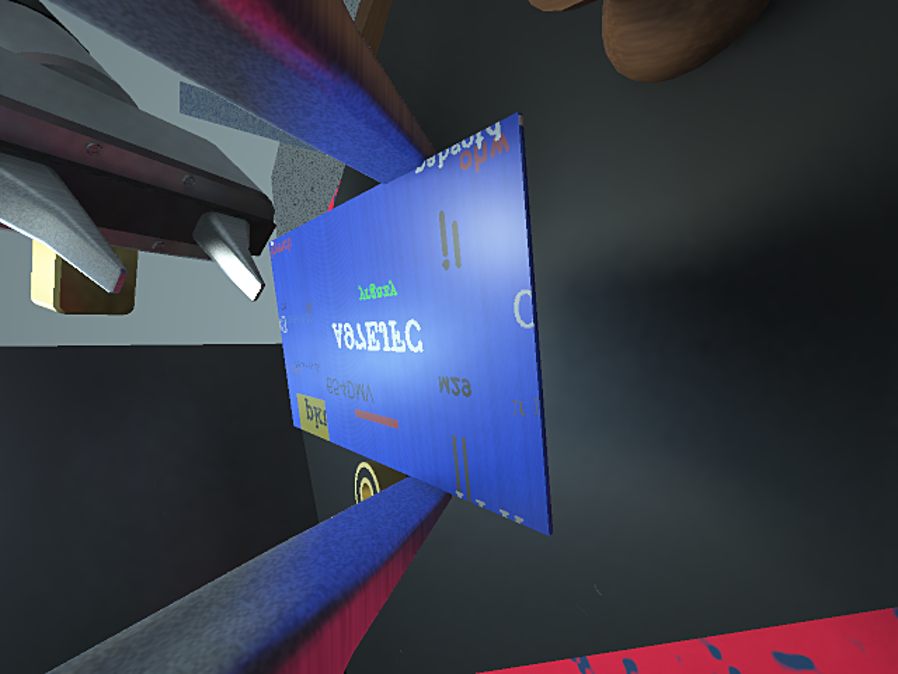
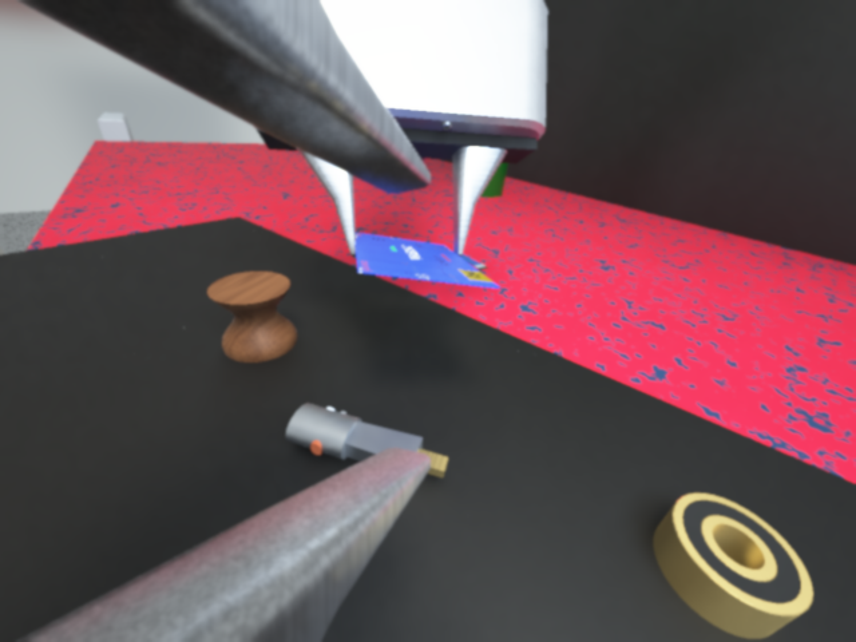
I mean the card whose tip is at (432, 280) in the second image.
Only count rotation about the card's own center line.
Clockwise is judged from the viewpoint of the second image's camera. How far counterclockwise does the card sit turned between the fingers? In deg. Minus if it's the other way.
-8
